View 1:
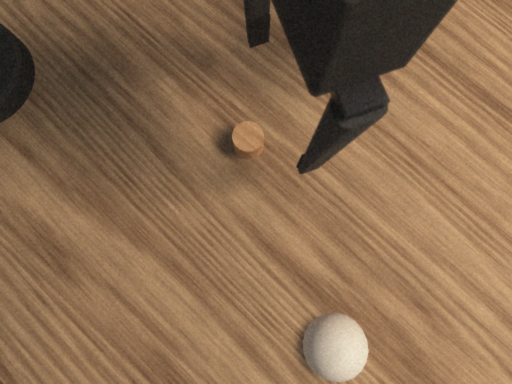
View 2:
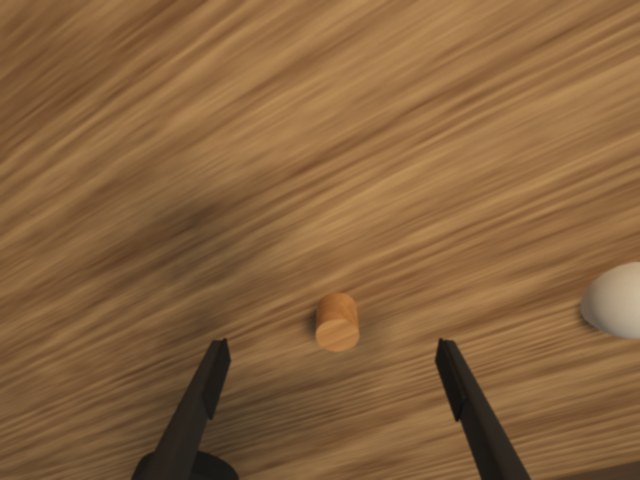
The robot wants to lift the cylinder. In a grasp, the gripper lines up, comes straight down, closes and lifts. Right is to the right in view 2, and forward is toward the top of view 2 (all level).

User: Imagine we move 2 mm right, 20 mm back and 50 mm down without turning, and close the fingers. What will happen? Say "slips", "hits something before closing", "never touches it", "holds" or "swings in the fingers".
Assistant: holds

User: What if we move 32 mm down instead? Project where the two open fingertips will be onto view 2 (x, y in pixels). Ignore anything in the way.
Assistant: (245, 301) and (418, 300)

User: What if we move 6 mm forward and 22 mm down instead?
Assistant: (239, 304) and (425, 304)

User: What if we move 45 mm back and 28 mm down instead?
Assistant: (252, 369) and (408, 370)

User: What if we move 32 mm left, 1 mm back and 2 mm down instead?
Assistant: (156, 347) and (358, 347)

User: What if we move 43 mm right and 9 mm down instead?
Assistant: (329, 335) and (529, 335)

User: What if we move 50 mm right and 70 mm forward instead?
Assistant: (356, 195) and (634, 192)

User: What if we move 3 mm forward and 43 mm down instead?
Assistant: (249, 283) and (414, 282)
